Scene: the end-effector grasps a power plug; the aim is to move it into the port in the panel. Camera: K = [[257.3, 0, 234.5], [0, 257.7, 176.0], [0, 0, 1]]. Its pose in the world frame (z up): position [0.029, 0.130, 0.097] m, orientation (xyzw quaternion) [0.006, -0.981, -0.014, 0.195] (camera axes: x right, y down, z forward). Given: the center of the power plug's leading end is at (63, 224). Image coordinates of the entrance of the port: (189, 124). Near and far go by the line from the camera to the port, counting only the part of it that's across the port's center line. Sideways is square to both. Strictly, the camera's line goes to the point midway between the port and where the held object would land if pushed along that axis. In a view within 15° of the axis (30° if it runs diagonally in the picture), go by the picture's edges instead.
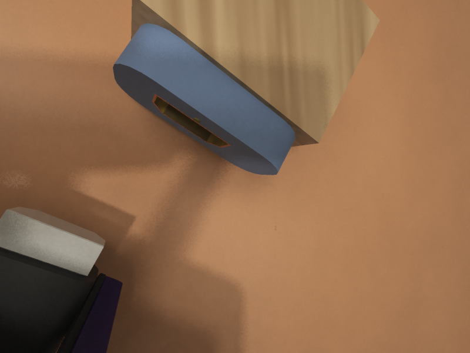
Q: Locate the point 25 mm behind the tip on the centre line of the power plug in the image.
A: (7, 317)
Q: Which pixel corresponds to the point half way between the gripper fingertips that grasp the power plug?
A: (44, 259)
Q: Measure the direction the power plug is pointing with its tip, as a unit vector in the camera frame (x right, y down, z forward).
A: [0.42, -0.88, 0.21]
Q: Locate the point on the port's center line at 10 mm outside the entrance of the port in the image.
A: (172, 153)
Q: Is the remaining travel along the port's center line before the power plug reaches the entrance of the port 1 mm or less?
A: No
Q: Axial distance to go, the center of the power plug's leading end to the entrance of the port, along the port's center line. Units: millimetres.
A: 41.5 mm
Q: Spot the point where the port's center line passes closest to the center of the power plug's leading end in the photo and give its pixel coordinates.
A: (114, 250)
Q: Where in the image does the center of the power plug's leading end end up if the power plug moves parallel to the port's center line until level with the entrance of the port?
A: (145, 99)
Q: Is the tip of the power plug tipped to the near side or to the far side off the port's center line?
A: Far side
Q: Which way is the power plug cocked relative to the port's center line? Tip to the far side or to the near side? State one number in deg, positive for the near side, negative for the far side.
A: -3
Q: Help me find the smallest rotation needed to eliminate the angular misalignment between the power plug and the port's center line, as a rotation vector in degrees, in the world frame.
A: [-3, 2, -2]
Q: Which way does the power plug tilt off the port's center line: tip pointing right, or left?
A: Left
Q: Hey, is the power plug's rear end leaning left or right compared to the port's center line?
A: Right
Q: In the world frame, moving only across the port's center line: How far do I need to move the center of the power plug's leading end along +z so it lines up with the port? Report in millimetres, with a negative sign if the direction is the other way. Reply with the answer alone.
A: 4.0
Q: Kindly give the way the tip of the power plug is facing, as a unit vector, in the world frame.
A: [-0.47, -0.88, -0.06]
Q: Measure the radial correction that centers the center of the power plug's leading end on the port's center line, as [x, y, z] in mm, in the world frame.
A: [-12.6, 7.2, 4.0]
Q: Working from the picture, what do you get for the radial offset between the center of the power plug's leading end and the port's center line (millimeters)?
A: 15.0 mm
